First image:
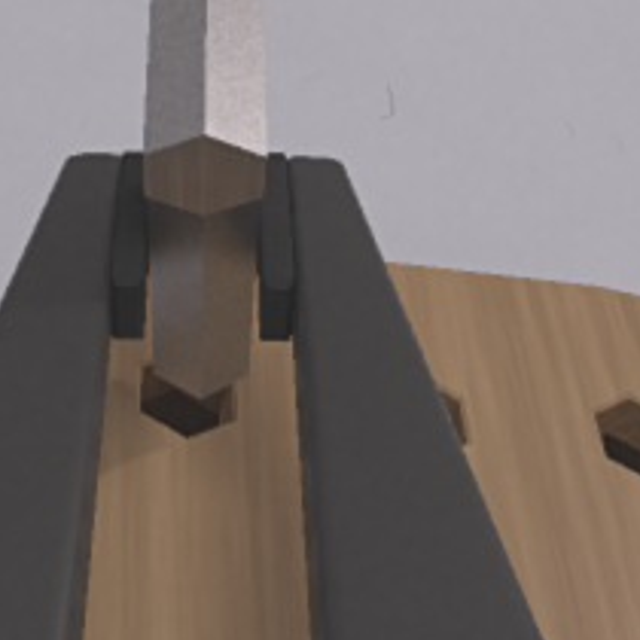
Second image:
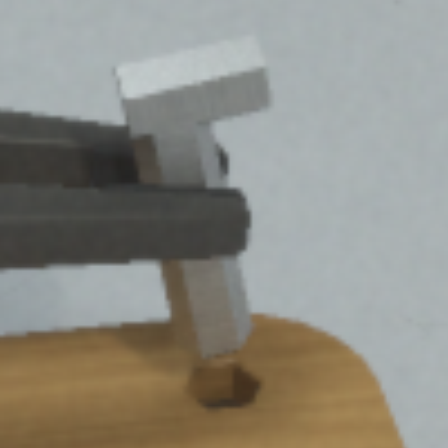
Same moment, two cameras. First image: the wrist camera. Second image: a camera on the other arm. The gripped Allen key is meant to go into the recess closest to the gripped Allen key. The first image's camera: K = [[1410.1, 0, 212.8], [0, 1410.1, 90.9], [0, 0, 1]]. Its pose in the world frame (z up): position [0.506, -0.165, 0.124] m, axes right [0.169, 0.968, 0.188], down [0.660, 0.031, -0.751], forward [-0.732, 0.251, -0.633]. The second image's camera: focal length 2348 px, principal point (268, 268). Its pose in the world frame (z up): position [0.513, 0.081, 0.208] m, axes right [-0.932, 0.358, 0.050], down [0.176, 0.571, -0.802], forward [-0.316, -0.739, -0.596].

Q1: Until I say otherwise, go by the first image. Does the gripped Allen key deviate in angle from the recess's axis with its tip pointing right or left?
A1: Right
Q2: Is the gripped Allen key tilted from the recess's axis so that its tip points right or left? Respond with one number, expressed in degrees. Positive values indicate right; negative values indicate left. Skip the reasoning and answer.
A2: 7
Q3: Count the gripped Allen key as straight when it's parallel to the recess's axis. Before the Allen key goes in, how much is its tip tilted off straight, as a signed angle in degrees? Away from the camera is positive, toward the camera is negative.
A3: +13°
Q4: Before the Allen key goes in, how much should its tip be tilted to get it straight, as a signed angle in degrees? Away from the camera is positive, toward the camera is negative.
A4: -13°
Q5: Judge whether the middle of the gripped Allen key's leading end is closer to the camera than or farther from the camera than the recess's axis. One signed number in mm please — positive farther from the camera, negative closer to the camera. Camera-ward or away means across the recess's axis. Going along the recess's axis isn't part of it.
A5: -1.0
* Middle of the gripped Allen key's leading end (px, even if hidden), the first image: (201, 353)
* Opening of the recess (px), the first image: (187, 391)
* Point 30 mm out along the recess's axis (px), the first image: (252, 163)
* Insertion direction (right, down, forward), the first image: [-0.19, 0.75, 0.63]
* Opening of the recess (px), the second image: (222, 384)
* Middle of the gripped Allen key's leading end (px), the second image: (216, 341)
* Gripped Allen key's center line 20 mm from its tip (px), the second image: (186, 201)
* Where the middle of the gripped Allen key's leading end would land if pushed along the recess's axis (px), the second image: (213, 384)
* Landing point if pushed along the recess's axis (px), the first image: (187, 400)
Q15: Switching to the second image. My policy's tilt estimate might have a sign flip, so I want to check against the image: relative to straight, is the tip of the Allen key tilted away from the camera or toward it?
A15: The tip is tilted toward the camera.
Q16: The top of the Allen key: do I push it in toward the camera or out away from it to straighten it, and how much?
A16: In toward the camera, 8 degrees
